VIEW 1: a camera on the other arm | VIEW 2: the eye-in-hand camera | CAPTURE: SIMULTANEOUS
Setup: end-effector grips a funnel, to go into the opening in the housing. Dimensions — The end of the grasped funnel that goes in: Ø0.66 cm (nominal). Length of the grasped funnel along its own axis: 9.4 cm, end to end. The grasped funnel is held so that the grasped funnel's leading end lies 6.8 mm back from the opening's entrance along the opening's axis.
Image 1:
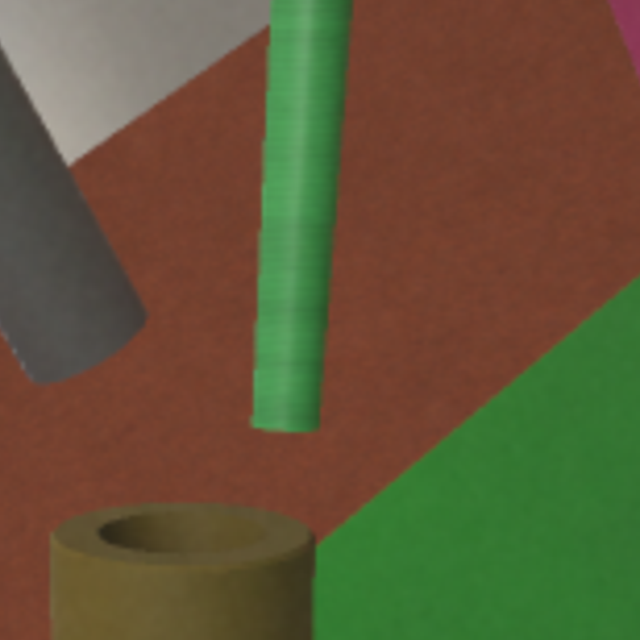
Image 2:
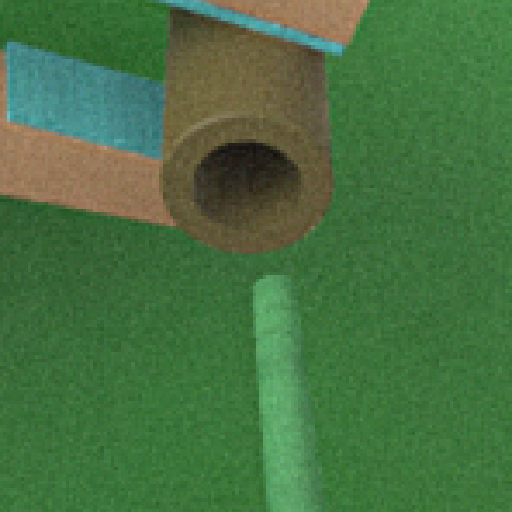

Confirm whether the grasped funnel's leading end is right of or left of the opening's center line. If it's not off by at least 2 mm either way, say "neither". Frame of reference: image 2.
right
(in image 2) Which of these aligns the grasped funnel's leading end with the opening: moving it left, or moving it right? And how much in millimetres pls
left, 3 mm
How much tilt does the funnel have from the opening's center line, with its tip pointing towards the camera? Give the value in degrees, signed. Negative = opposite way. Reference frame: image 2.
4.4
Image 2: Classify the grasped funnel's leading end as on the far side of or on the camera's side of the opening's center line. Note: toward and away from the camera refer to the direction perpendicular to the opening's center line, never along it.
far side
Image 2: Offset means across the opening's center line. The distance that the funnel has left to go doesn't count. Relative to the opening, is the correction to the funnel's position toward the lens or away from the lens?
Toward the lens
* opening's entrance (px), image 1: (182, 531)
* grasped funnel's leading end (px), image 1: (285, 427)
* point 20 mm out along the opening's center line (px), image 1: (182, 264)
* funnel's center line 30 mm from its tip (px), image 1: (310, 24)
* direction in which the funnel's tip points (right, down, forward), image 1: [-0.05, 0.97, 0.23]
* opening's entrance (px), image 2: (247, 187)
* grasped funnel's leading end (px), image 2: (274, 290)
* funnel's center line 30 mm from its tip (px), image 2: (295, 491)
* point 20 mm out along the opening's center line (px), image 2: (248, 300)
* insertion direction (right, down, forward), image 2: [-0.07, -0.73, 0.68]
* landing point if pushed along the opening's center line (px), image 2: (273, 254)
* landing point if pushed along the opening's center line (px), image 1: (284, 511)
